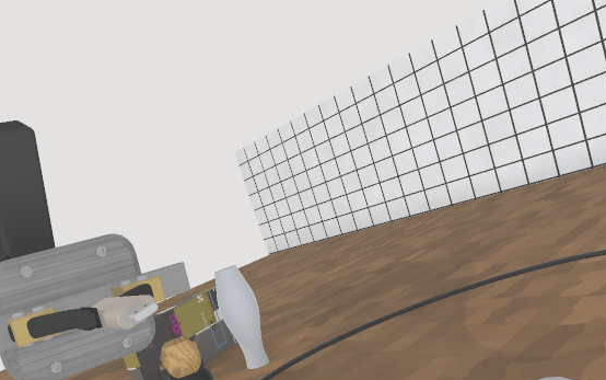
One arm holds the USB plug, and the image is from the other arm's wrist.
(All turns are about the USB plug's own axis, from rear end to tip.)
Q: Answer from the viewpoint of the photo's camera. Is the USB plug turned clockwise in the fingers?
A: No
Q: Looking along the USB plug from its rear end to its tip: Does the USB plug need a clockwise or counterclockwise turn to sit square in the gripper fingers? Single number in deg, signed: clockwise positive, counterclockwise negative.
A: -15
